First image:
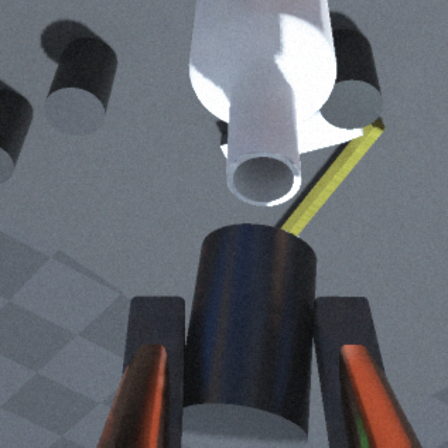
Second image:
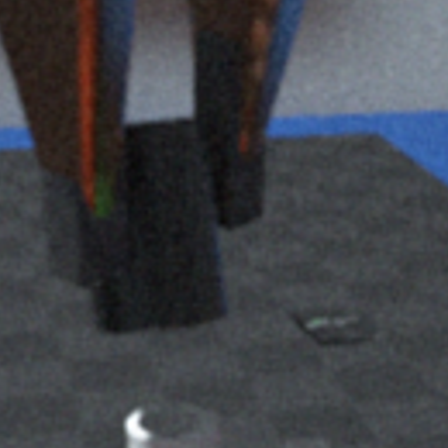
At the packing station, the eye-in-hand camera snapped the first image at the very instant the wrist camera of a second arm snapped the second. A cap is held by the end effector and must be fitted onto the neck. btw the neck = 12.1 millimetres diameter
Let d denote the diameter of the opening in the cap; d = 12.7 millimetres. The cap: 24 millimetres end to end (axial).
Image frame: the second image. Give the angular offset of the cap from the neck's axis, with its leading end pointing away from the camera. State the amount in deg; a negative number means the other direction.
-13.3

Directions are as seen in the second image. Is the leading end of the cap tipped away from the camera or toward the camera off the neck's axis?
Toward

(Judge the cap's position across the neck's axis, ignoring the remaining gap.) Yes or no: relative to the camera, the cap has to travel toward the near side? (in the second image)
Yes

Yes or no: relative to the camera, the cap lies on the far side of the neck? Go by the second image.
Yes

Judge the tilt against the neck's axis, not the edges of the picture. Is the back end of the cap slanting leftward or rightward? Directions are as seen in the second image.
It slants leftward.

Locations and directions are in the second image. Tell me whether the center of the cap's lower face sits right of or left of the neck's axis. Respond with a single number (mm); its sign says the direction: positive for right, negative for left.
-0.7

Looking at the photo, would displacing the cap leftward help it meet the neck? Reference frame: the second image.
No
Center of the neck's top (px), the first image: [263, 179]
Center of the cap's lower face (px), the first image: [259, 253]
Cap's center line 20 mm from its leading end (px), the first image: [243, 398]
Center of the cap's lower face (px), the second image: [162, 322]
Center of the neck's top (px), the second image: [173, 421]
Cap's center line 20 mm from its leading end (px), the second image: [137, 156]
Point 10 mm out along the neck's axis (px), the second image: [169, 349]
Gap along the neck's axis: 13.1 mm
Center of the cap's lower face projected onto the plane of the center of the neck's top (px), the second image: [167, 415]
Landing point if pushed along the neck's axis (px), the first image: [258, 187]

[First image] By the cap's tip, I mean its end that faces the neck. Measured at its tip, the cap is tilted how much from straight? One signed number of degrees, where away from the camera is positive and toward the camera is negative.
-13.0°
